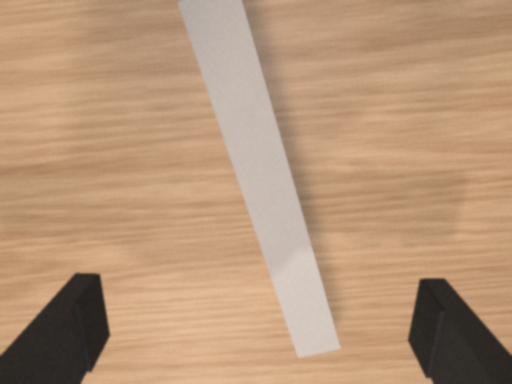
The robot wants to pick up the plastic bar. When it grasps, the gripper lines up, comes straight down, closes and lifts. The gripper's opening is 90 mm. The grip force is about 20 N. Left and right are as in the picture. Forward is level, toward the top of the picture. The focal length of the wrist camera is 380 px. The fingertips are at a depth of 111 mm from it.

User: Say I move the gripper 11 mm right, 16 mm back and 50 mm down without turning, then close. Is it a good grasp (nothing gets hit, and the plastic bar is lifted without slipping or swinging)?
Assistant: Yes.
